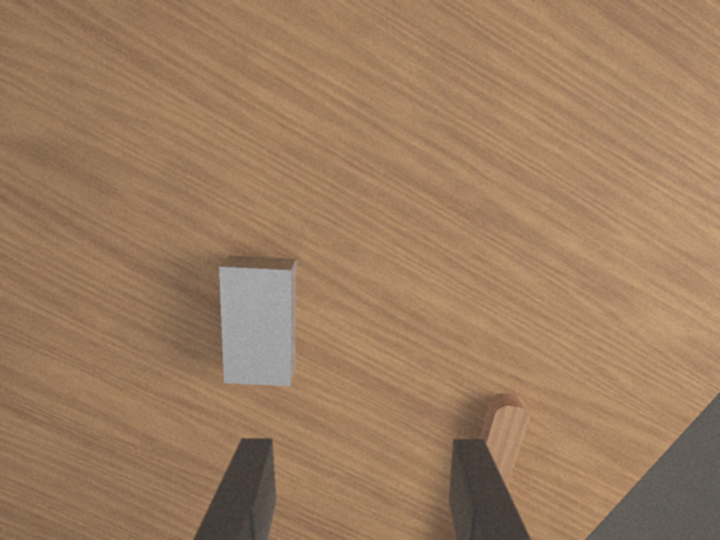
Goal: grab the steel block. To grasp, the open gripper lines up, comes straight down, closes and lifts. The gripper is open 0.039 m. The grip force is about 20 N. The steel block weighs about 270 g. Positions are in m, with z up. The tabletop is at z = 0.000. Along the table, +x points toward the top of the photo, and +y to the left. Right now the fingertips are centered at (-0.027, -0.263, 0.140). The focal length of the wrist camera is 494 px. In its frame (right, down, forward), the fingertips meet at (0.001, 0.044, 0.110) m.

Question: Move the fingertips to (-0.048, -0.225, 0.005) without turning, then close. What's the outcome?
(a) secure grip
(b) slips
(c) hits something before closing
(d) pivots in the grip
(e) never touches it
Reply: c

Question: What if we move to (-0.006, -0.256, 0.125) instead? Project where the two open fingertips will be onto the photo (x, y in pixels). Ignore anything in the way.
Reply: (250, 356) and (414, 357)

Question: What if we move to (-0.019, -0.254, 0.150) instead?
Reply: (217, 475) and (414, 476)
